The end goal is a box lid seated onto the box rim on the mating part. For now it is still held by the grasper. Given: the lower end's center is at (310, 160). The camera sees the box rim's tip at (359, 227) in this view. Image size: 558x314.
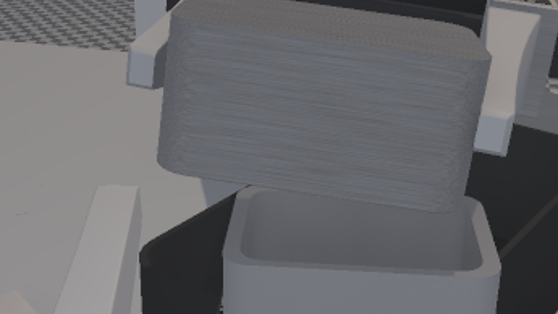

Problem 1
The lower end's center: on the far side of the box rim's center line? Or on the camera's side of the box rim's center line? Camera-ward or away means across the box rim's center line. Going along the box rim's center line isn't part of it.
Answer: camera's side
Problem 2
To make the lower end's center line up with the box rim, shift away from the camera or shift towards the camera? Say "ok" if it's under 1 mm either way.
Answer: away
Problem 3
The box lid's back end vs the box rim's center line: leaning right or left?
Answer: right
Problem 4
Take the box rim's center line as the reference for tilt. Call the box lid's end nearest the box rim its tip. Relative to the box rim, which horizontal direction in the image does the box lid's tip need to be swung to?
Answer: Right
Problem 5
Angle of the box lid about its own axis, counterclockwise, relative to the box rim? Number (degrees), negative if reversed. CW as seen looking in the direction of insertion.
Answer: -1
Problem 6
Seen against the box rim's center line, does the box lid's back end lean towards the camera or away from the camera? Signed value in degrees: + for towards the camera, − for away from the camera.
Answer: -6
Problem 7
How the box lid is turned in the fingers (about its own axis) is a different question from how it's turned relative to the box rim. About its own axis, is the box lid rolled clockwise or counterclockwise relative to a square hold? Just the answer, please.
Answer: counterclockwise
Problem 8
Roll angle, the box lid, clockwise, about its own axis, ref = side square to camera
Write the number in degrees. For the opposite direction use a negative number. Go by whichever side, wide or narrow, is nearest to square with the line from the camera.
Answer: 0
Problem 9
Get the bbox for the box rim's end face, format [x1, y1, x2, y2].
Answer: [219, 184, 505, 279]
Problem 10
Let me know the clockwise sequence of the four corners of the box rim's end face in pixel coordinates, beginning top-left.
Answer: (239, 184), (479, 195), (505, 279), (219, 263)
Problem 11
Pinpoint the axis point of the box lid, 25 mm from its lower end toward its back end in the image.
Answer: (329, 36)
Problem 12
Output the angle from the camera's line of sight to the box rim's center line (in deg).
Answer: 61°
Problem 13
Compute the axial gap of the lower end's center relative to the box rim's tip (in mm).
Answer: 15.3 mm
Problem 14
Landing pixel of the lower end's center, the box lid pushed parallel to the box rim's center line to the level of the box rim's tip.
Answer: (308, 229)
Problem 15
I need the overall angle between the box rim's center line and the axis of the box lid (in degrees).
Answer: 8°
